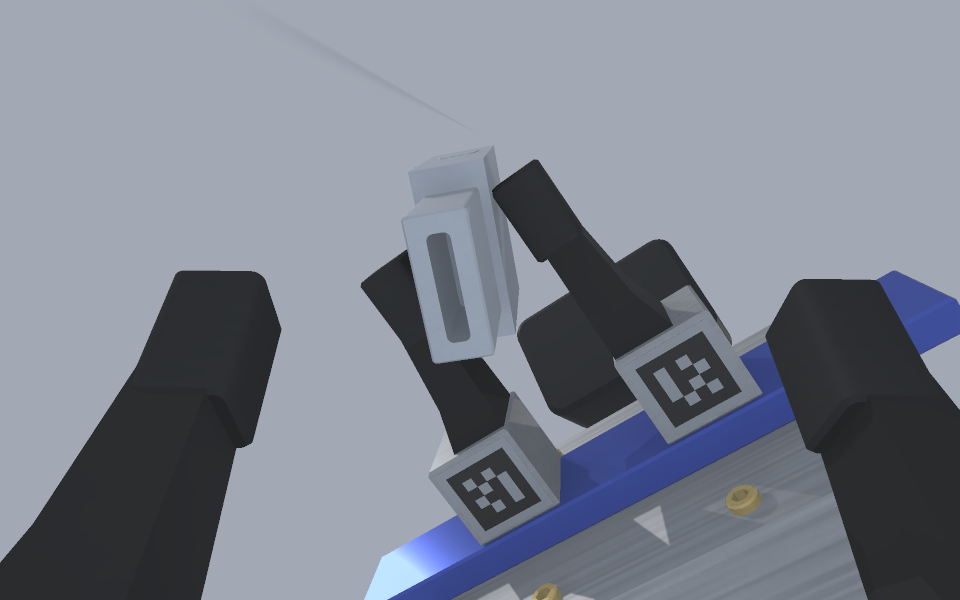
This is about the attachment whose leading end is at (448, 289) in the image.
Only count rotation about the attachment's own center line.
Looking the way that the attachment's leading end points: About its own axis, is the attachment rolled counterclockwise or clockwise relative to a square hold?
counterclockwise

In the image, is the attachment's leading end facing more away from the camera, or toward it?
toward
